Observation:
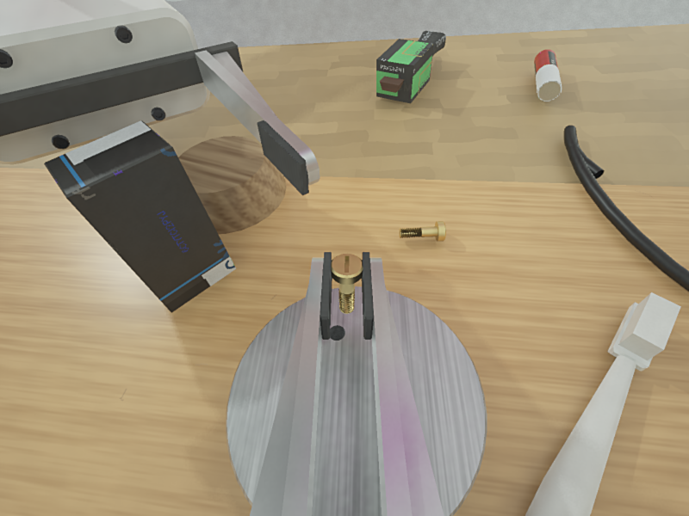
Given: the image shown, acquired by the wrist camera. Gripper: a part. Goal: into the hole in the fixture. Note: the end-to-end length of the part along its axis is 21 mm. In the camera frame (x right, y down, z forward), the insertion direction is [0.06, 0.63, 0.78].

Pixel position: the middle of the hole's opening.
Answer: (336, 332)

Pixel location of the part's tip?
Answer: (346, 307)

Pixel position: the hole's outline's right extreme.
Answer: (345, 331)

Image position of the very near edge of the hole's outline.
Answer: (338, 340)

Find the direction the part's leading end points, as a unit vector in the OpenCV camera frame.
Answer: [0.00, 0.70, 0.71]

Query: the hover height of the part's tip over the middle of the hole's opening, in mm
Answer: 12.3

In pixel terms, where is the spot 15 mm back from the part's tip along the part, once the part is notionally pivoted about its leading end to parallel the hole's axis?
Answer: (343, 281)

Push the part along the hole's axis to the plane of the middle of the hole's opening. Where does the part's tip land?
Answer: (349, 325)

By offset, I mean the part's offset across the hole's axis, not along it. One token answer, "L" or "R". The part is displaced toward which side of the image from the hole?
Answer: R

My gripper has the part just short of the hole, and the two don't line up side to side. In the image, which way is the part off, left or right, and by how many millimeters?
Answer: Right, 4.6 mm

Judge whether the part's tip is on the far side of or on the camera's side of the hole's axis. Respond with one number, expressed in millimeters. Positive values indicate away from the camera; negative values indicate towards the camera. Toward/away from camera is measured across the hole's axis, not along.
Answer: 2.0

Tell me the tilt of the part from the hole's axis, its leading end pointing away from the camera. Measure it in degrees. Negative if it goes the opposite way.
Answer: -5

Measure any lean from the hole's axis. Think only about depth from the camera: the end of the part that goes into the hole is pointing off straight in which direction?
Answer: Toward the camera
